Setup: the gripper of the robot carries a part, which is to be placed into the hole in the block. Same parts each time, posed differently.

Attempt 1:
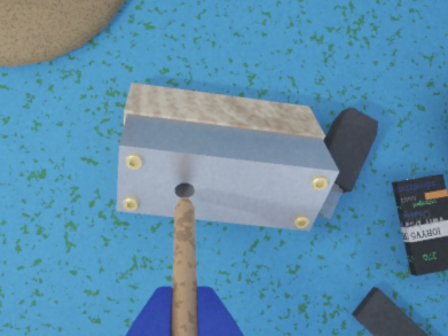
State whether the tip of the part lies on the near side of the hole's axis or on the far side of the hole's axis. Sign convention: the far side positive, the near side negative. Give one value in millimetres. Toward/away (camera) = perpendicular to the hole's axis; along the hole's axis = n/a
0.0

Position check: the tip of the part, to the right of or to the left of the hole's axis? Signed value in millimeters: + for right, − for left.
0.0

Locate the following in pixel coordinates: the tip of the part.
[184, 201]

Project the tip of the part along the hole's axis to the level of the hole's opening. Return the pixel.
[184, 190]

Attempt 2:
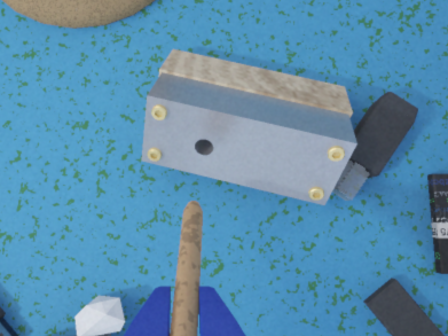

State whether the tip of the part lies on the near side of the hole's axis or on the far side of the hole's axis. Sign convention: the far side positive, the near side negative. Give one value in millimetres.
+9.0

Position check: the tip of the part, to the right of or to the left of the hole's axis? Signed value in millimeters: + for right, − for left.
+2.3

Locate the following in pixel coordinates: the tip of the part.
[193, 205]

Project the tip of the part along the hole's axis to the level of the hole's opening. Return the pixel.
[204, 166]

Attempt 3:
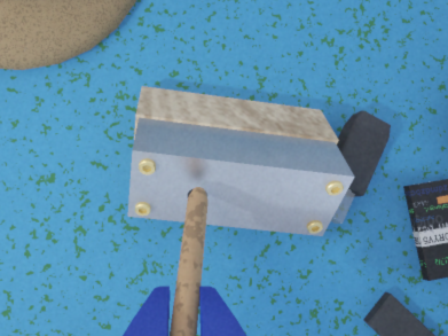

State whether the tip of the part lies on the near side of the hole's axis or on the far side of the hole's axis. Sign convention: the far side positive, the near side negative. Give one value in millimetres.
-5.9

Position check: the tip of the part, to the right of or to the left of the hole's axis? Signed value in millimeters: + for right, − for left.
+0.6

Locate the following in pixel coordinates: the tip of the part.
[198, 191]

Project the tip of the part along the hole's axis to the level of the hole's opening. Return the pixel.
[198, 183]

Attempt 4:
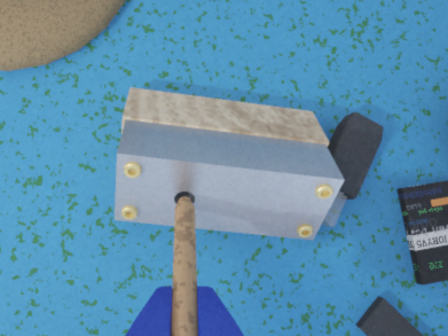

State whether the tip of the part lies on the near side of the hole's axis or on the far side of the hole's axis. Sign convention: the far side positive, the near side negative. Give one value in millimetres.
+0.1

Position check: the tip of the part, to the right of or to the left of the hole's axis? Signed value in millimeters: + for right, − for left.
+0.1

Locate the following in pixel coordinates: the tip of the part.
[184, 201]

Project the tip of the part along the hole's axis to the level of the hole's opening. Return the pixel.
[184, 199]
